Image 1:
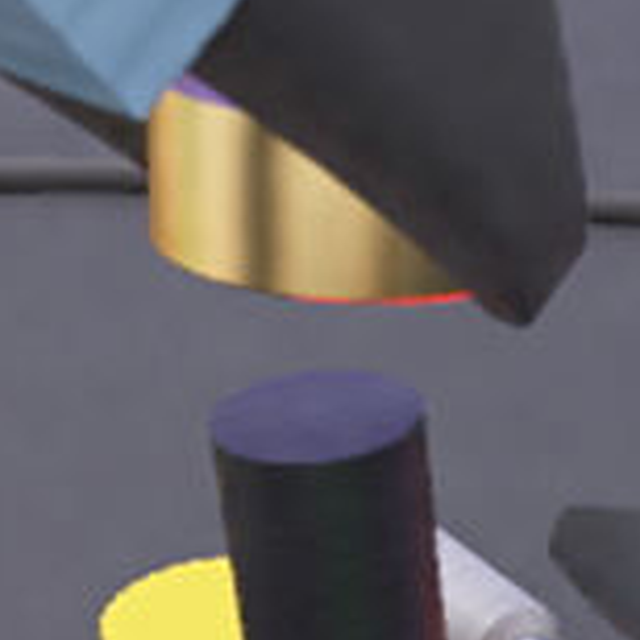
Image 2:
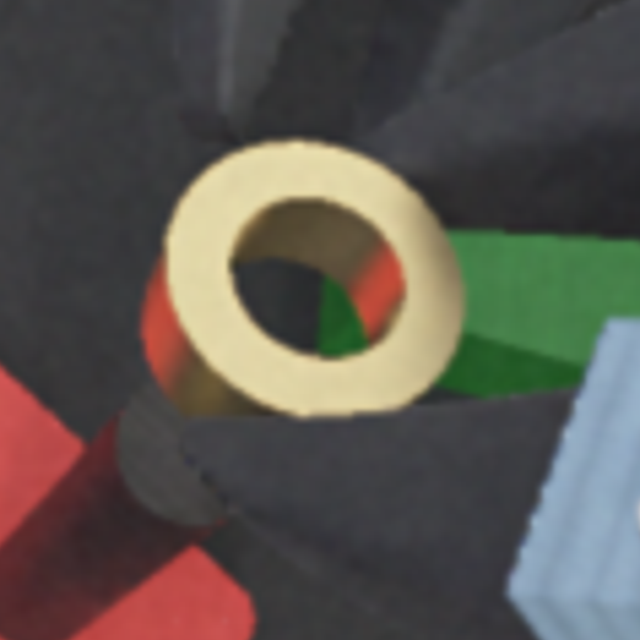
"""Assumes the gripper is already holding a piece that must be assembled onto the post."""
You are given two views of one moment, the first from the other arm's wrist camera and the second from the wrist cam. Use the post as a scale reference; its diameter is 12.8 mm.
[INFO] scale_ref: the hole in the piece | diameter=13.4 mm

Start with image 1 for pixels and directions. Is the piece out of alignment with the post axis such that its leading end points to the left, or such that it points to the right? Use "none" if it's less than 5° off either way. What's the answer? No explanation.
Left
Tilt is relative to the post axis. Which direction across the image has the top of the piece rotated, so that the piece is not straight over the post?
Right
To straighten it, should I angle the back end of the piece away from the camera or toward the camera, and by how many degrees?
Toward the camera, 4.0 degrees
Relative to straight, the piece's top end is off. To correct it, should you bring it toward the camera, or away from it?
toward
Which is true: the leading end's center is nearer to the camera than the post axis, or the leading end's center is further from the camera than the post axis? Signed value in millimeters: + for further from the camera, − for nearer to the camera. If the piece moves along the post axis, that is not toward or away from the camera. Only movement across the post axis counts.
-5
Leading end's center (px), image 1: (356, 240)
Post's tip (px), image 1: (316, 414)
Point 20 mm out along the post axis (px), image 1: (276, 94)
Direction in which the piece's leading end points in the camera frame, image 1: [-0.08, 0.91, 0.41]
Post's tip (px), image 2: (190, 449)
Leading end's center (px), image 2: (285, 334)
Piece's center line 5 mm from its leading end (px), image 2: (302, 304)
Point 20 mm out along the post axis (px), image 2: (280, 365)
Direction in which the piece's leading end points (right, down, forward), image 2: [-0.28, 0.40, 0.87]
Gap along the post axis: 13 mm
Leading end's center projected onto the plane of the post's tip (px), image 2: (228, 390)
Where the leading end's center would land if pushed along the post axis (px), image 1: (380, 447)
